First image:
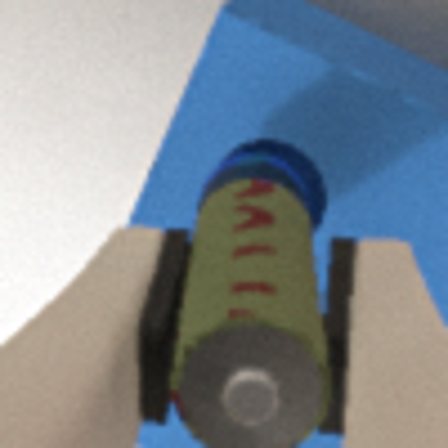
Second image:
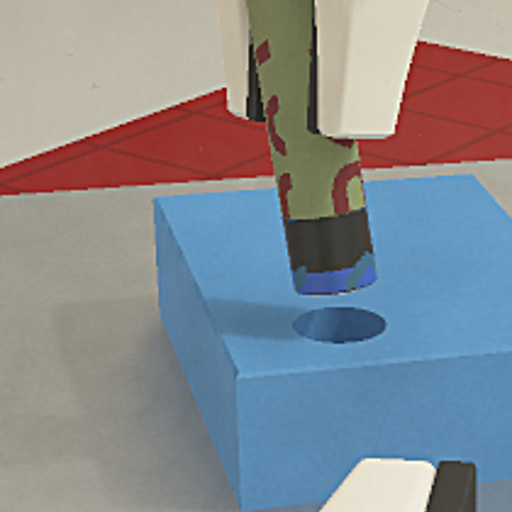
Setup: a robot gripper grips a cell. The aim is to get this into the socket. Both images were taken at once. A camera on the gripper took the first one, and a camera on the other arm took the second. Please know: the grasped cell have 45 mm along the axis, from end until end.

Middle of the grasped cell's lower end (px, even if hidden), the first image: (253,205)
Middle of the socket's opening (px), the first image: (268,196)
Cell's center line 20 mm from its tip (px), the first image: (252,273)
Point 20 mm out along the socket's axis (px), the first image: (218,260)
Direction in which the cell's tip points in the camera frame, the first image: [-0.01, -0.32, 0.95]
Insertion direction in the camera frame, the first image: [0.21, -0.32, 0.92]
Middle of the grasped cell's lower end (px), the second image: (336,286)
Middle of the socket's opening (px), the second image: (339,324)
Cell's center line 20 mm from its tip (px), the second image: (310,126)
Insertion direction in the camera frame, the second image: [-0.04, 0.88, 0.47]
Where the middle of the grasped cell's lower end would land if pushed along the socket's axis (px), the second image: (337,326)
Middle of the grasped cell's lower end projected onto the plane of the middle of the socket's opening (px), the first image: (265,190)
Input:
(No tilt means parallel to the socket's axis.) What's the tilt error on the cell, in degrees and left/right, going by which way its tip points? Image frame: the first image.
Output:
12.7° left
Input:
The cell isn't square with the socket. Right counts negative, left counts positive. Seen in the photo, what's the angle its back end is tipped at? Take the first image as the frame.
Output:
-12.7°
